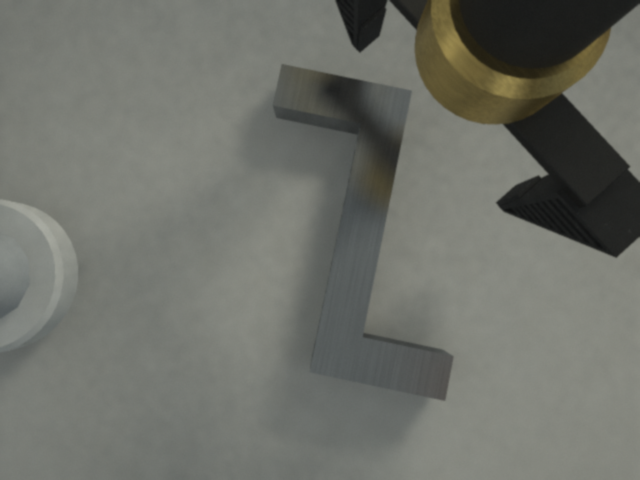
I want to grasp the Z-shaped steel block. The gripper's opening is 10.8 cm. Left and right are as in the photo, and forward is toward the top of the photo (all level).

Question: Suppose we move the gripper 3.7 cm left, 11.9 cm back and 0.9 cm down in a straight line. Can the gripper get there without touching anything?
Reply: Yes
